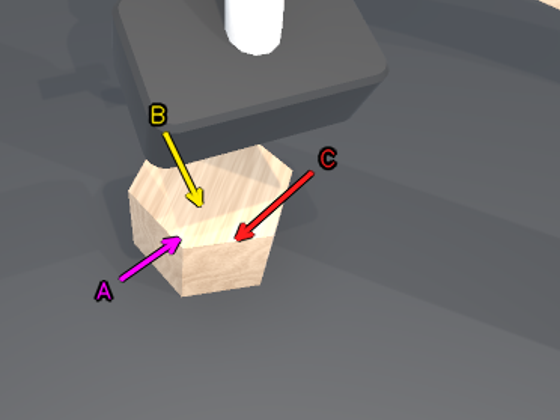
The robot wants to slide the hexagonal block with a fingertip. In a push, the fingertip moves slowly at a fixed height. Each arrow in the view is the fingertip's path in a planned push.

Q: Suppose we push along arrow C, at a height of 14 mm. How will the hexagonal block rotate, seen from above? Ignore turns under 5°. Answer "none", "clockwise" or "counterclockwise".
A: clockwise
